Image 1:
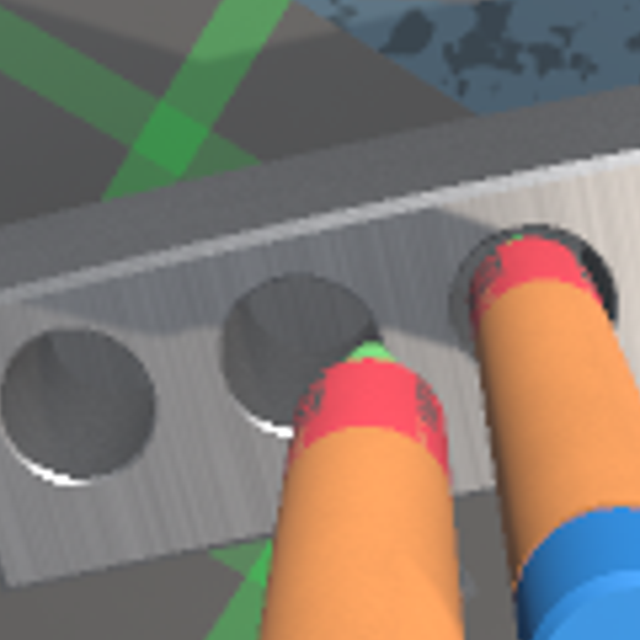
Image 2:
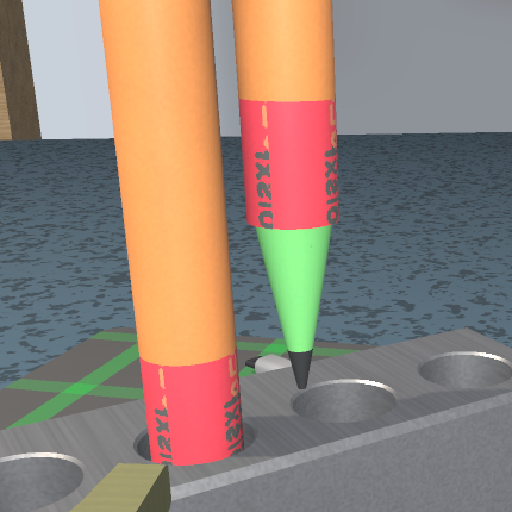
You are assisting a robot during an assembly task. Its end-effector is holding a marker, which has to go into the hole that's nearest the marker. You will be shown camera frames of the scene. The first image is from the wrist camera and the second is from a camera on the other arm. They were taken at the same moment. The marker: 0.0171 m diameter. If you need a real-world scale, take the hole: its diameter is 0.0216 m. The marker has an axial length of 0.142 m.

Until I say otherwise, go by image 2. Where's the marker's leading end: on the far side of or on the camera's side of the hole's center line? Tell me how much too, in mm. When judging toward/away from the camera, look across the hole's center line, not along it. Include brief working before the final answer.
Image 2: leading end at (302, 387), hole at (344, 399)
Image 1: leading end at (372, 342), hole at (300, 356)
Let g be the gap along the axis, d the offset away from image 2's camera, and s the offset to the right in image 2
s ≈ -8.5 mm
In image 2 it looks 2.8 mm out along the axis: 0.92 g + 0.4 d + 0.01 s = 2.8
In image 1 it looks -3.3 mm out along the axis: 0.3 g + 0.95 d - 0.06 s = -3.3
Solving: g = 5.7 mm, d = -5.8 mm
Answer: Camera's side, 5.8 mm
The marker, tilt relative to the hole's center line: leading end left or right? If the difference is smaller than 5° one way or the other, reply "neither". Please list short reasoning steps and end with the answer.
Leading end at (302, 387)
50 mm back along its center line: (289, 134)
If it were straight, that would be at (289, 134)
The difference has a component of 0.0 px left
At about 5.6 px/mm, that's 0.0 / 5.6 = 0.0 mm
Its tail end leans asin(0.0 / 50) = 0° that way
Answer: neither
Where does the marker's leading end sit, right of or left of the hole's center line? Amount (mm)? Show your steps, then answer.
Leading end at (302, 387), hole at (344, 399)
Gap along the axis ≈ 5.7 mm
Pushed straight in, it lands at (303, 413)
Its miss has a component of 41.6 px left
Scale that way ≈ 4.9 px/mm
Offset = 41.6 / 4.9 = 8.5 mm
Answer: Left, 8.5 mm
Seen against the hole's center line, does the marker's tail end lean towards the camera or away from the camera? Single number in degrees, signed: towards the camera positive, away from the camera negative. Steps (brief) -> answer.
Leading end at (302, 387)
50 mm back along its center line: (289, 134)
If it were straight, that would be at (289, 134)
The difference has a component of 0.0 px towards the camera
At about 0.65 px/mm, that's 0.0 / 0.65 = 0.0 mm
Its tail end leans asin(0.0 / 50) = 0° that way
Answer: 0
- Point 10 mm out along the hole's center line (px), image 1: (296, 380)
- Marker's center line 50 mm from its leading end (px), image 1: (366, 484)
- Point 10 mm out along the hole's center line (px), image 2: (343, 355)
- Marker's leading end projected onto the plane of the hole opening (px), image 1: (372, 330)
